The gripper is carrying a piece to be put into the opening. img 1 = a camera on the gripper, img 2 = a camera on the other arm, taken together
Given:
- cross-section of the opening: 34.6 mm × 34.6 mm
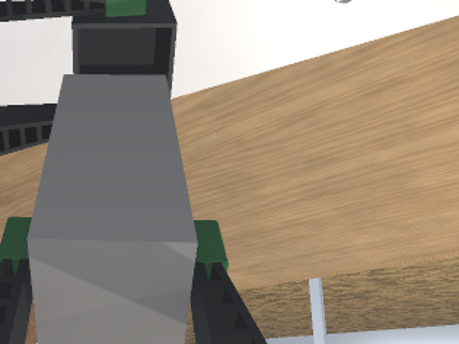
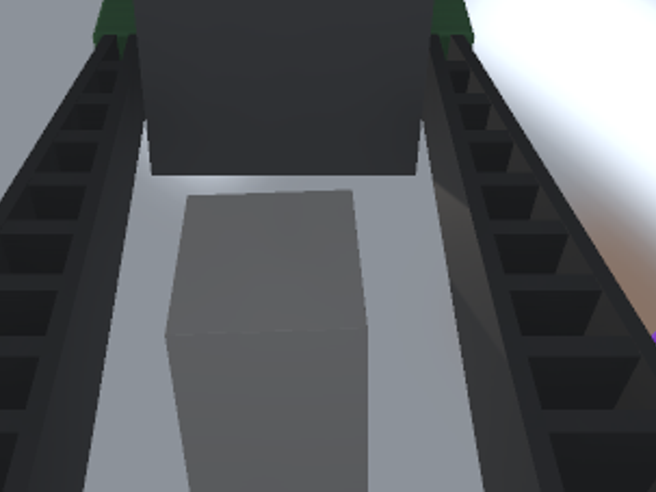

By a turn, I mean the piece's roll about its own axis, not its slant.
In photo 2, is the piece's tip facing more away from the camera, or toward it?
Toward
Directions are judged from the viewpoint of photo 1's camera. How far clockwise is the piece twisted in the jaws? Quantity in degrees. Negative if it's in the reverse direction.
0
